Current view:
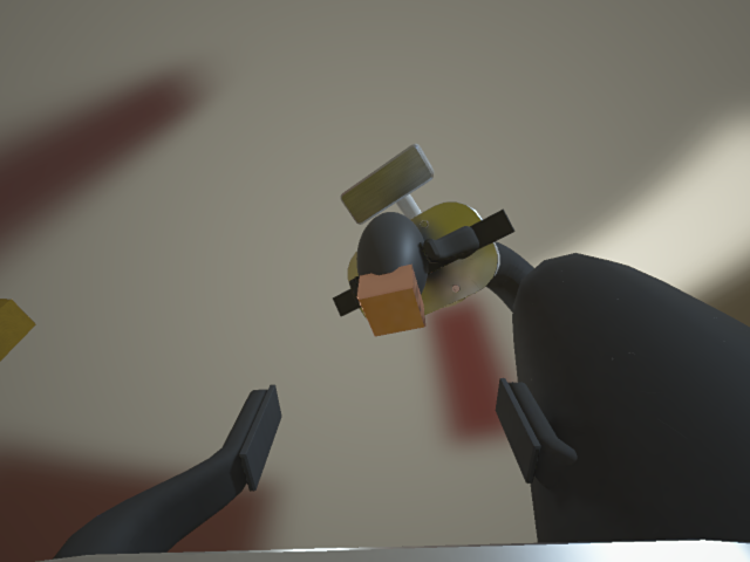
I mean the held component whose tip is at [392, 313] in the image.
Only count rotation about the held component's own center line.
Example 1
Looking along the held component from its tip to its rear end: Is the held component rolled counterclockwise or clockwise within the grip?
Clockwise
